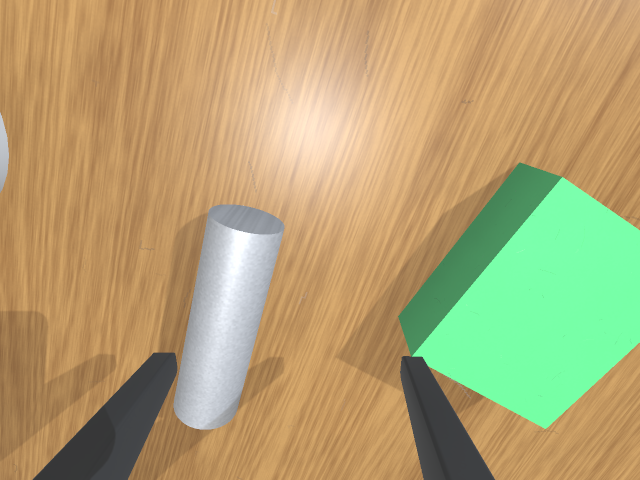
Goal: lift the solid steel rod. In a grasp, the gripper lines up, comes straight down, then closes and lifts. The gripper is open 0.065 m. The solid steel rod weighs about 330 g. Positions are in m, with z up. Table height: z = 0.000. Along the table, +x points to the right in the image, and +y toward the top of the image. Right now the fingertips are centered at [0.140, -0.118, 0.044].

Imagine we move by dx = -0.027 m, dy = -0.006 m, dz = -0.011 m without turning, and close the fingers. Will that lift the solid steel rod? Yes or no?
No

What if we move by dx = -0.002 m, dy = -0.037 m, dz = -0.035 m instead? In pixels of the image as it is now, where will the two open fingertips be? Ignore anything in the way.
[215, 380] and [374, 383]

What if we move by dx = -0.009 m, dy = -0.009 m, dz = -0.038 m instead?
[192, 316] and [357, 319]

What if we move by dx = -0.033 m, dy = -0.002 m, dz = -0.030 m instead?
[118, 311] and [295, 314]

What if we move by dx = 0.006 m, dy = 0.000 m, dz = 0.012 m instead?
[181, 391] and [431, 396]
